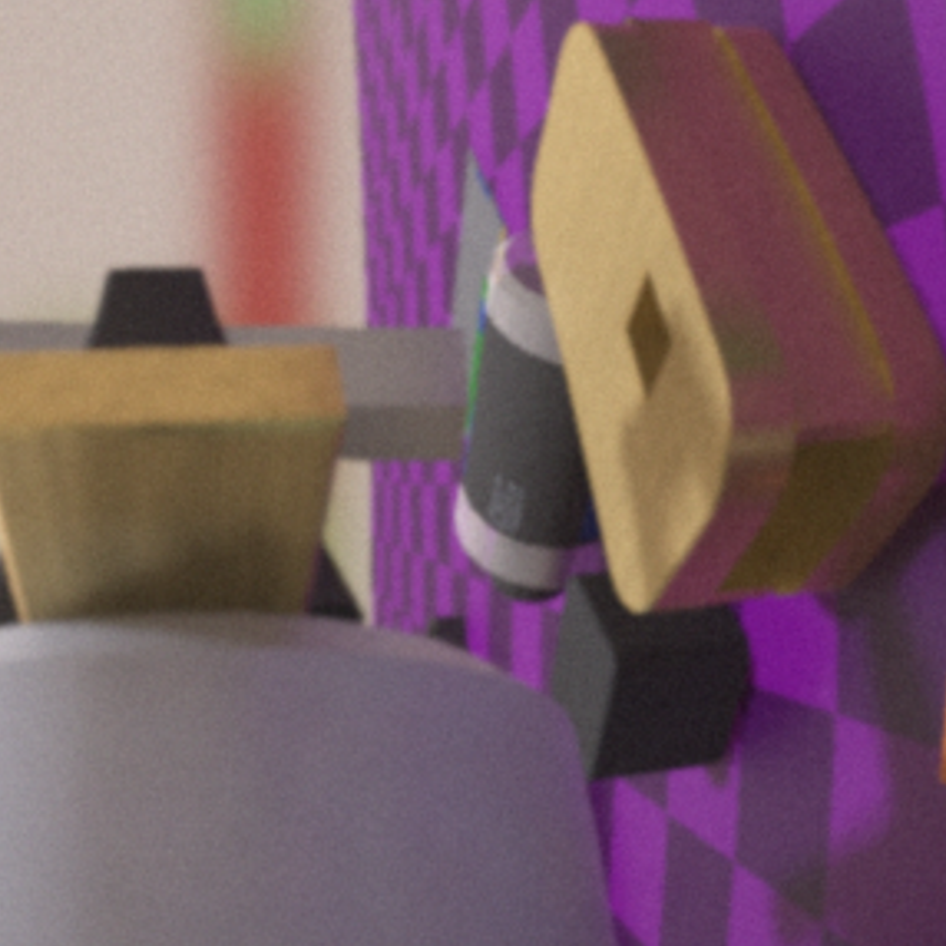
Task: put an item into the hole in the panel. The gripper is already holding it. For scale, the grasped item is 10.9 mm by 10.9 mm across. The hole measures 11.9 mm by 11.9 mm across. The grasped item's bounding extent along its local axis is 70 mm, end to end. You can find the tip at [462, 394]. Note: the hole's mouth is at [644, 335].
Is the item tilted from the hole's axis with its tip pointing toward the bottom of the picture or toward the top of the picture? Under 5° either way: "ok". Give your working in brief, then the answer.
Tip at [462, 394]
10 mm back along its center line: [375, 394]
If it were straight, that would be at [375, 397]
The difference has a component of 2.7 px toward the top of the picture
At about 8.8 px/mm, that's 2.7 / 8.8 = 0.3 mm
Its rear end leans asin(0.3 / 10) = 2° that way, so its tip points toward the bottom of the picture
Answer: ok
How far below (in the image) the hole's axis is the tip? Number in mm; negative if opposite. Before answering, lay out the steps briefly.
Tip at [462, 394], hole at [644, 335]
Gap along the axis ≈ 23.4 mm
Pushed straight in, it lands at [653, 386]
Its miss has a component of 51.5 px toward the bottom of the picture
Scale that way ≈ 8.41 px/mm
Offset = 51.5 / 8.41 = 6.1 mm
Answer: 6.1
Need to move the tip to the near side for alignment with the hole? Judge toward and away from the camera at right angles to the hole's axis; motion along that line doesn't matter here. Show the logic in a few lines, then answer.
Tip at [462, 394], hole at [644, 335]
Gap along the axis ≈ 23.4 mm
Pushed straight in, it lands at [653, 386]
Its miss has a component of 7.5 px to the near side
Scale that way ≈ 2.95 px/mm
Offset = 7.5 / 2.95 = 2.5 mm
Answer: No
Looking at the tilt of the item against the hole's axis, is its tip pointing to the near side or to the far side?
Near side
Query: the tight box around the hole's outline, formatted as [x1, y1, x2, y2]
[621, 265, 670, 404]
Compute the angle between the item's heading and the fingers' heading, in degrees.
98°
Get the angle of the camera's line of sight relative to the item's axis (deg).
84°
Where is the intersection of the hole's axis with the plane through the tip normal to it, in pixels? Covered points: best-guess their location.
[457, 341]
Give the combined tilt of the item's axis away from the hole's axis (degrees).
6°
